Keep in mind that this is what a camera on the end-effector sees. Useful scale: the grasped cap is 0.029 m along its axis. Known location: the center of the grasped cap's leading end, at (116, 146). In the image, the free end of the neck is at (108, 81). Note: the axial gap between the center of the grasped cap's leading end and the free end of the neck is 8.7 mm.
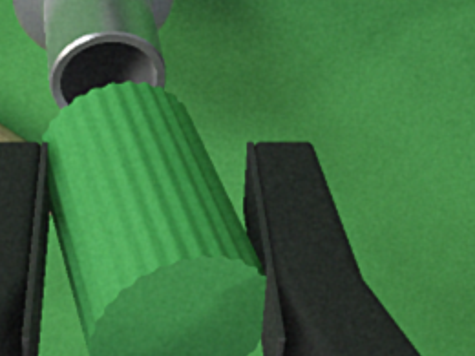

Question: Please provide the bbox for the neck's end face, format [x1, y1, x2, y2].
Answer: [49, 32, 167, 127]

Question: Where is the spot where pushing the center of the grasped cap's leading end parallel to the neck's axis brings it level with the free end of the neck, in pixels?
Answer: (109, 102)

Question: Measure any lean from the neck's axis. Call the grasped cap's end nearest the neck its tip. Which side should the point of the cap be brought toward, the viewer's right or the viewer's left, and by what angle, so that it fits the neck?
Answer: The viewer's right, 8°

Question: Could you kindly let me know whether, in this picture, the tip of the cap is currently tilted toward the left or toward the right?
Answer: The tip is tilted toward the left.

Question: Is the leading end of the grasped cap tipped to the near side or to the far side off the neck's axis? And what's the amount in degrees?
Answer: 1° to the near side

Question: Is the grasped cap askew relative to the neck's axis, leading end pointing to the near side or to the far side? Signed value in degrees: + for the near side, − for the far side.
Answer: +1

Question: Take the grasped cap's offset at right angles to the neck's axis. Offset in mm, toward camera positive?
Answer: -4 mm
